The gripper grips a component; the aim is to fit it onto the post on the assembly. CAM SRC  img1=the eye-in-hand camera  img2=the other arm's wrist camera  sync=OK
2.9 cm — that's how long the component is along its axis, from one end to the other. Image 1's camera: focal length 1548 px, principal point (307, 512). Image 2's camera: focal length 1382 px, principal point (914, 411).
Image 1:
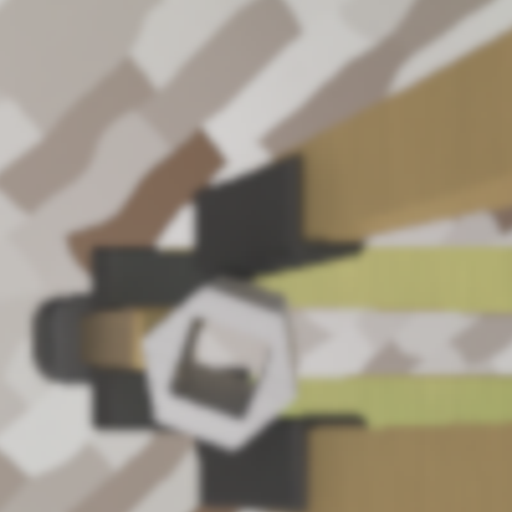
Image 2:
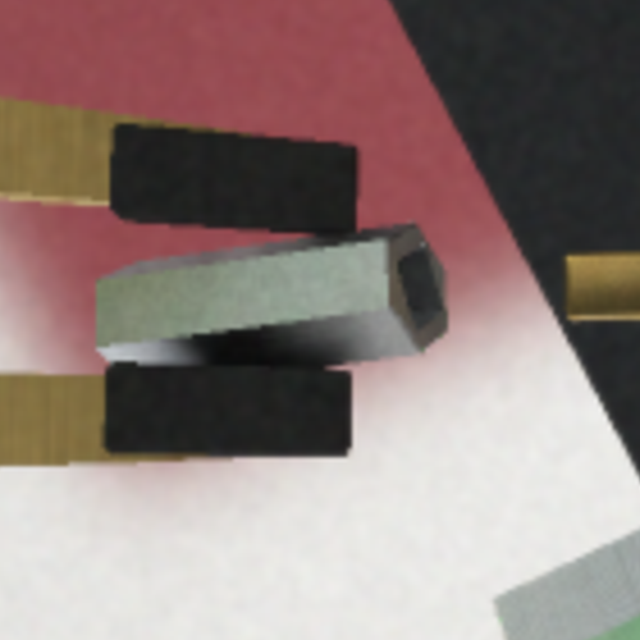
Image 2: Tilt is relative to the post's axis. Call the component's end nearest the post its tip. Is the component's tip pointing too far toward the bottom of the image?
No

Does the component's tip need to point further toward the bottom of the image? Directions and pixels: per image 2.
Yes

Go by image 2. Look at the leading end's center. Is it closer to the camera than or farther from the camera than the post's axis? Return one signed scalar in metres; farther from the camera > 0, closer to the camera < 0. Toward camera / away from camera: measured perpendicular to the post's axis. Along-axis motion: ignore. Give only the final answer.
-0.0042

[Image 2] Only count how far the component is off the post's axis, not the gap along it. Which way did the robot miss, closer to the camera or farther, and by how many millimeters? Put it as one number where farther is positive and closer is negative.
-4.2 mm

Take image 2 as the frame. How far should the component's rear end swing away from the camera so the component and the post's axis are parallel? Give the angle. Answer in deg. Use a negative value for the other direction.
-16

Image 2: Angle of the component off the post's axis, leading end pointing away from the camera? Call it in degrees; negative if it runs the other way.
-16

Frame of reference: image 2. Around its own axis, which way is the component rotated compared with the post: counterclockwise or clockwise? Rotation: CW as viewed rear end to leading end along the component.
clockwise
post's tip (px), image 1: (167, 338)
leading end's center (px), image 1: (236, 338)
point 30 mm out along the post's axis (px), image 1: (236, 337)
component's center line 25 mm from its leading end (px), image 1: (222, 364)
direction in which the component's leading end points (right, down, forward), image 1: [0.00, -0.19, 0.98]
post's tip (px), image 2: (566, 287)
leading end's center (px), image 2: (420, 287)
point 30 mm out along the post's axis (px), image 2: (240, 294)
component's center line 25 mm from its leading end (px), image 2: (173, 321)
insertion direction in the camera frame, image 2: [0.98, -0.04, 0.17]
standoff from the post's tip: 0.0130 m
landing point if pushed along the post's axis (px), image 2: (563, 284)
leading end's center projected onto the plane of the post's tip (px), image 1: (207, 338)

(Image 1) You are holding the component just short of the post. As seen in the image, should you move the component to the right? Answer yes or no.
No

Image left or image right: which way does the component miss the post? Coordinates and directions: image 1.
Image right
